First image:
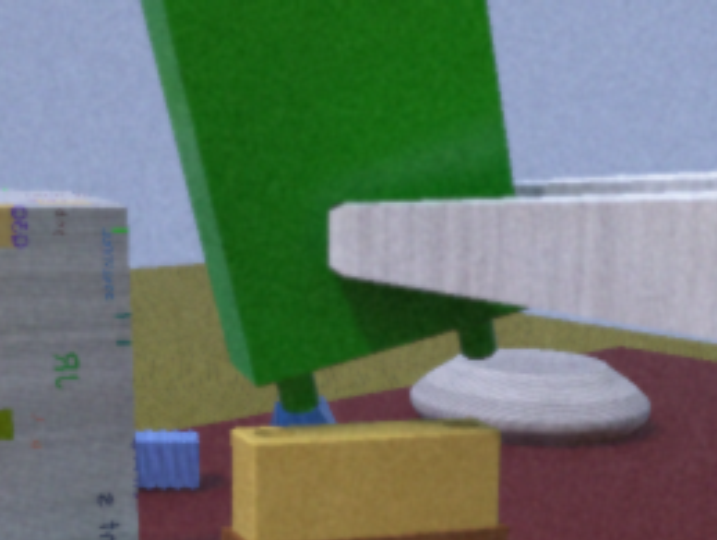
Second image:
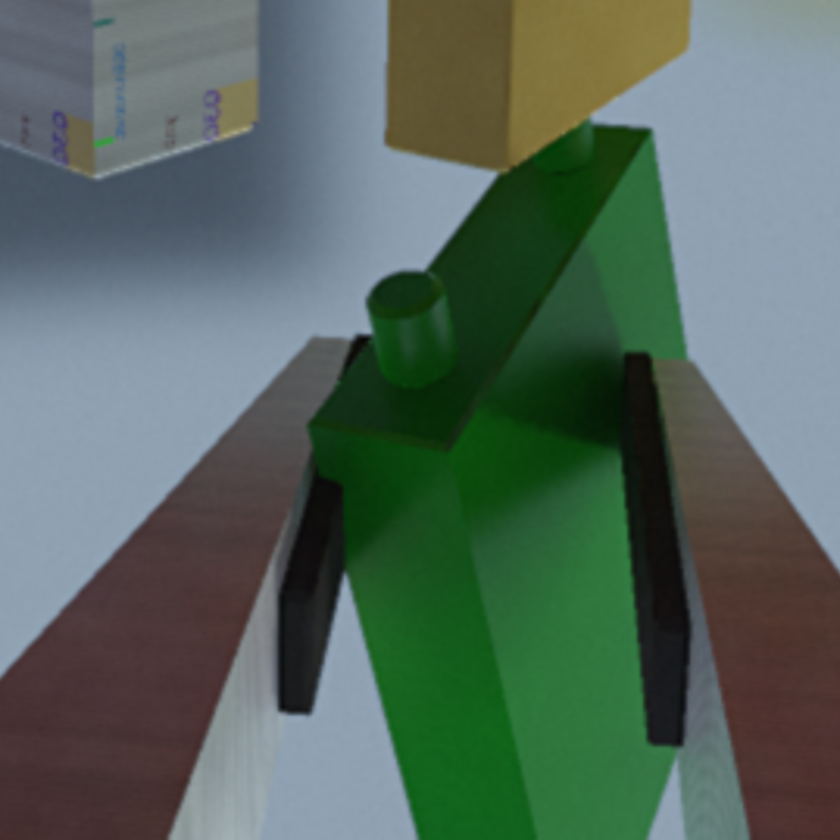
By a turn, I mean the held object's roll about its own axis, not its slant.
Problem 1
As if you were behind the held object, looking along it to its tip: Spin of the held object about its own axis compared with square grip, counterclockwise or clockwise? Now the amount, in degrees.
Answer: 22° counterclockwise

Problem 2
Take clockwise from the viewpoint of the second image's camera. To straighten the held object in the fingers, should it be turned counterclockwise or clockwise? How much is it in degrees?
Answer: 22° counterclockwise

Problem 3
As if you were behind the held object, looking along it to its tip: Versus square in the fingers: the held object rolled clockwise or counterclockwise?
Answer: counterclockwise
